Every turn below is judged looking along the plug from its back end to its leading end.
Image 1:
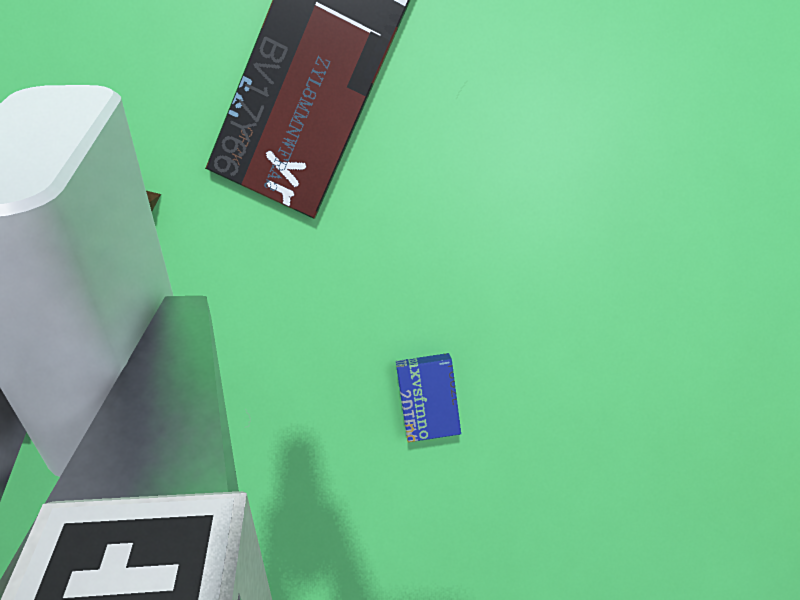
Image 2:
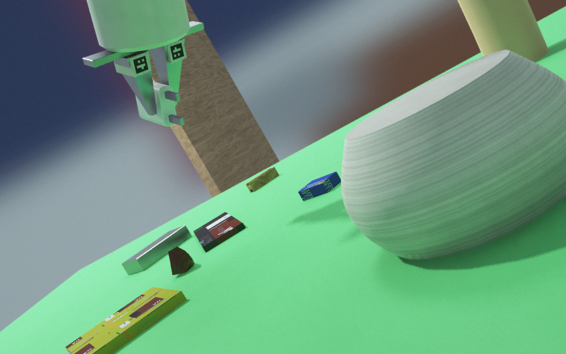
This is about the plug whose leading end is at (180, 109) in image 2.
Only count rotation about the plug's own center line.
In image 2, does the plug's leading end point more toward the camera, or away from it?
toward
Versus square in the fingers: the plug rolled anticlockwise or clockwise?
anticlockwise
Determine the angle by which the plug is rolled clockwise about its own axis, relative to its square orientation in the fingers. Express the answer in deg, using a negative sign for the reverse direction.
-5
